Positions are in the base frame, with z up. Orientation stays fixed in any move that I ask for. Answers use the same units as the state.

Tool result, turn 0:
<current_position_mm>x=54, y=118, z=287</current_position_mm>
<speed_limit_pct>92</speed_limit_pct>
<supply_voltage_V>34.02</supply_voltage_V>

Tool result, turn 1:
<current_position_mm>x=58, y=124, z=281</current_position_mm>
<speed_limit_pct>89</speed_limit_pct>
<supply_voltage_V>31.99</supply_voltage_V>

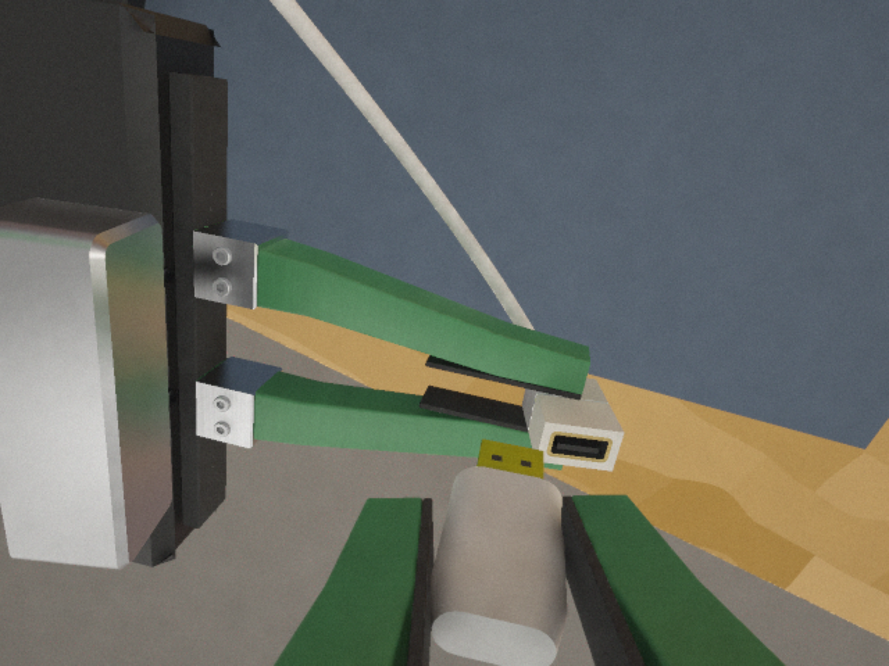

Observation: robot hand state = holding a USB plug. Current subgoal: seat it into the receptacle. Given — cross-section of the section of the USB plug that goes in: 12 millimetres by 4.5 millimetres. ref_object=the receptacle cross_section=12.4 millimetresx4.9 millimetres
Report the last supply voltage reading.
31.99 V
